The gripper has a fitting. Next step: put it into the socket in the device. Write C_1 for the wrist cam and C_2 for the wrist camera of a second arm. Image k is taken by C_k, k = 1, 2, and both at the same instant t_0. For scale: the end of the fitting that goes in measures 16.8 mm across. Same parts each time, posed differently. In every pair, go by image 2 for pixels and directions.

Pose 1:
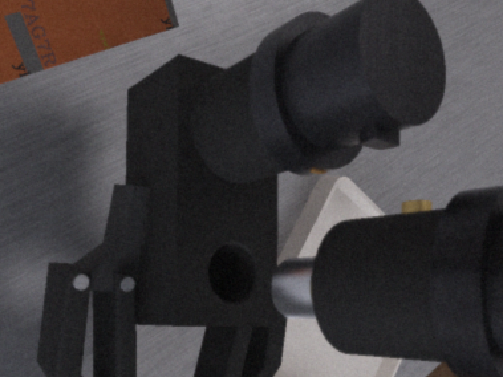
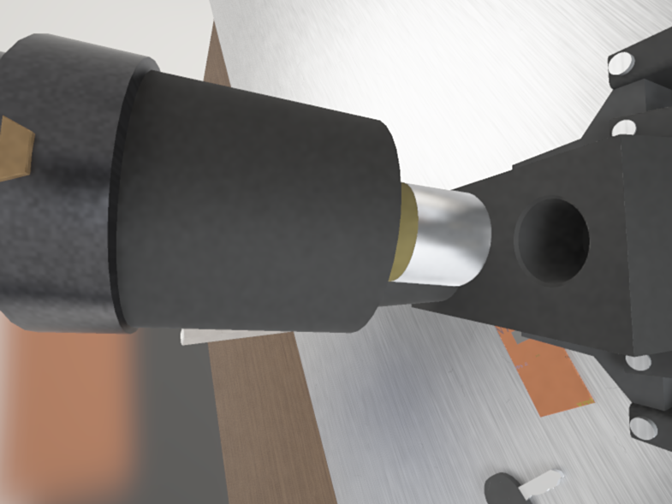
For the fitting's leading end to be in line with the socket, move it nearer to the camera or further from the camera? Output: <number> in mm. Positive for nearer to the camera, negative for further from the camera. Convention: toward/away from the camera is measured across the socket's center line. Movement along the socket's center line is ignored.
-6

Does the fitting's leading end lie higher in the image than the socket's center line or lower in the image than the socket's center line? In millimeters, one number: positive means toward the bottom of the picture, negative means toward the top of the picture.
-1

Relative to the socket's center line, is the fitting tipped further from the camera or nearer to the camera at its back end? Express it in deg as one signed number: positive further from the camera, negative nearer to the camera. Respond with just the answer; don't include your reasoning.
-1
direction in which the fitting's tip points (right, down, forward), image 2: [0.95, 0.09, 0.31]

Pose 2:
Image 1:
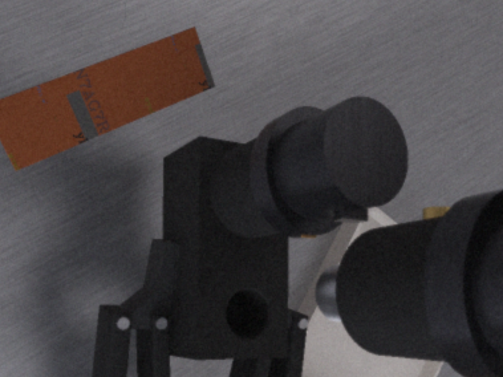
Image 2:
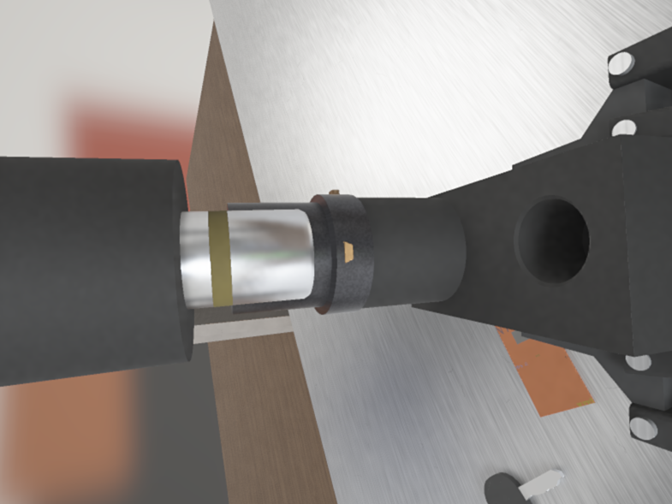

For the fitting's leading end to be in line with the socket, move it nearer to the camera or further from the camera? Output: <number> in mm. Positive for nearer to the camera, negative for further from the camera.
+6

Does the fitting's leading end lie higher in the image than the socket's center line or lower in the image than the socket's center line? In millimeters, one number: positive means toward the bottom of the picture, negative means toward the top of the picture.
0

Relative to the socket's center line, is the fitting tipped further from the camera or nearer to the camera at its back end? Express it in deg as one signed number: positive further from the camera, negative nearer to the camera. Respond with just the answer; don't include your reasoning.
0
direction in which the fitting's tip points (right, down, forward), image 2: [0.95, -0.06, 0.30]

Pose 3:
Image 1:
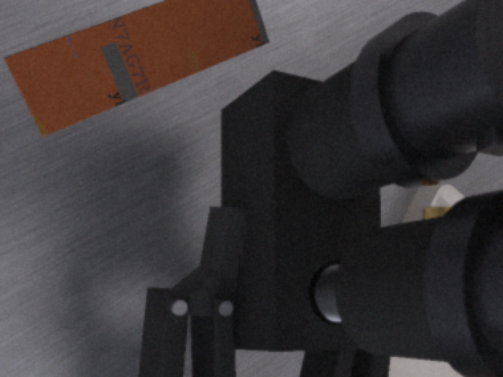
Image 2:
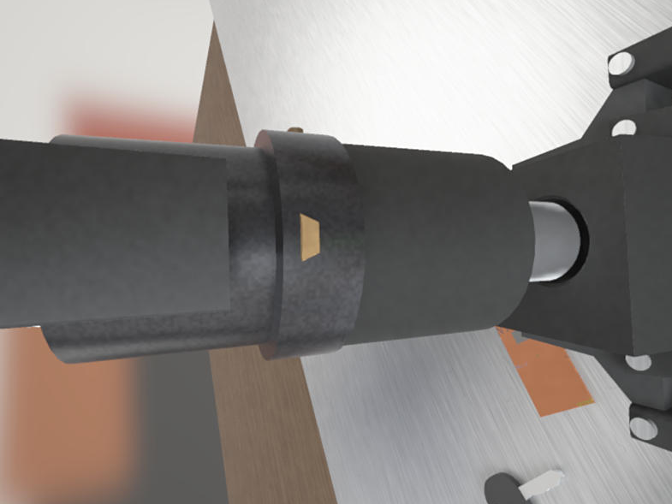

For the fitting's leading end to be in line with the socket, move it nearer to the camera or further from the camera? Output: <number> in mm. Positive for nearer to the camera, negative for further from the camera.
0

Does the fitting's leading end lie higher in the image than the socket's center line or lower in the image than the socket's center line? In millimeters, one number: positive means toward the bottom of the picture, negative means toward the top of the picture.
0

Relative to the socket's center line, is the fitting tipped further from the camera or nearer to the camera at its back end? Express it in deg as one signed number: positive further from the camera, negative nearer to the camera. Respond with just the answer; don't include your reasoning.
-2
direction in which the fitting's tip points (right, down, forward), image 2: [0.94, -0.02, 0.33]
